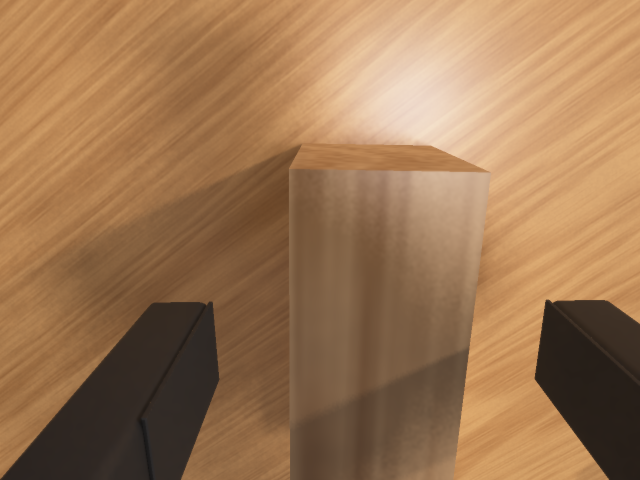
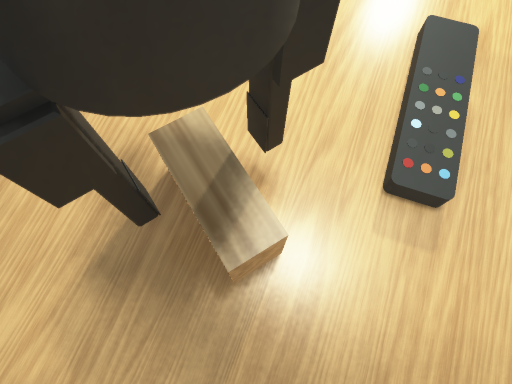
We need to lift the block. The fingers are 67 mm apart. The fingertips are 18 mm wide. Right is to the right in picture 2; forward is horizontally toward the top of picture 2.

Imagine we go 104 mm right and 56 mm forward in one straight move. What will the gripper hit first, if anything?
The block
